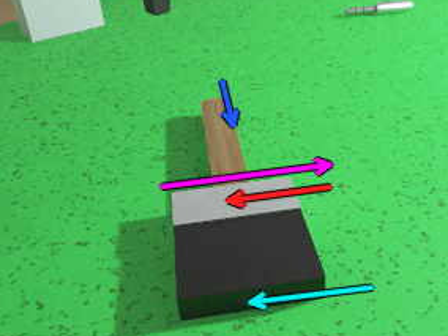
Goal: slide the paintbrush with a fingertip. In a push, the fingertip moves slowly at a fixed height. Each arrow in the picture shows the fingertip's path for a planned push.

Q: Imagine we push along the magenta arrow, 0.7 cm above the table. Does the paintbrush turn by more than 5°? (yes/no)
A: yes
